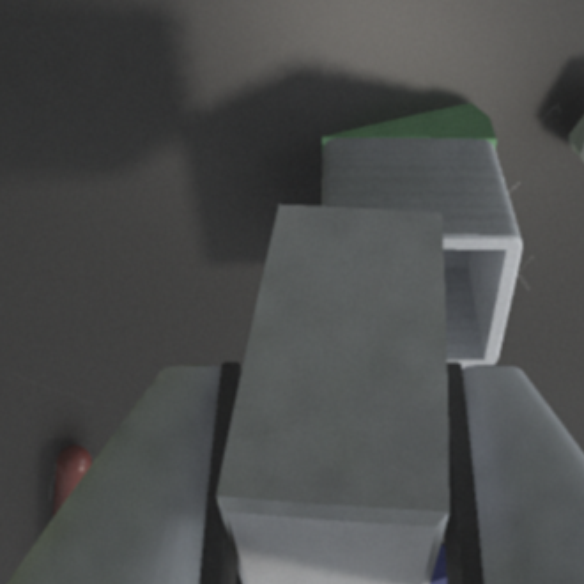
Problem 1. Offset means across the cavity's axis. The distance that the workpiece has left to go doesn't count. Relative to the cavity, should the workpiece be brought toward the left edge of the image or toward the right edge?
It should be brought toward the right edge.
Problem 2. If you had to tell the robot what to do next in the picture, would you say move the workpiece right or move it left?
I'd say move it right.
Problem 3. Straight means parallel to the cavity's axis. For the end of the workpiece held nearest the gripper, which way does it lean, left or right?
left
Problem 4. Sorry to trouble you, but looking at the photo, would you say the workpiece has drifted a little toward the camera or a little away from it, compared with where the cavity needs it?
toward
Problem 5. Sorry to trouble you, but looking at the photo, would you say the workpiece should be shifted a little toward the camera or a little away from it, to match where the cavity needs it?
away
